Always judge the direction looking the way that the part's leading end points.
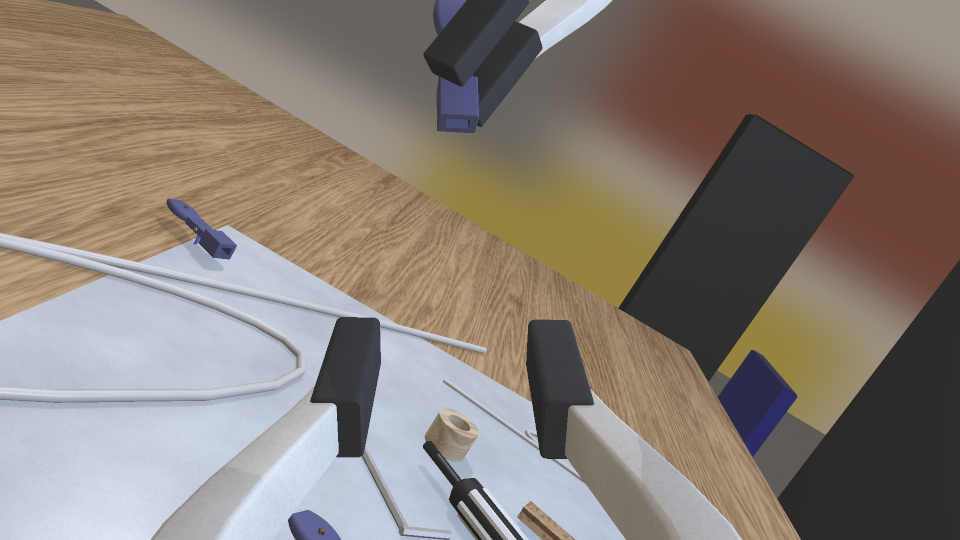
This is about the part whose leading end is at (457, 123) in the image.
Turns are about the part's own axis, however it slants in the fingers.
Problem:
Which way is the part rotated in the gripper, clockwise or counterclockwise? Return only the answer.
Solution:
counterclockwise
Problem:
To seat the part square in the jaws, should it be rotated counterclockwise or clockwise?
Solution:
clockwise
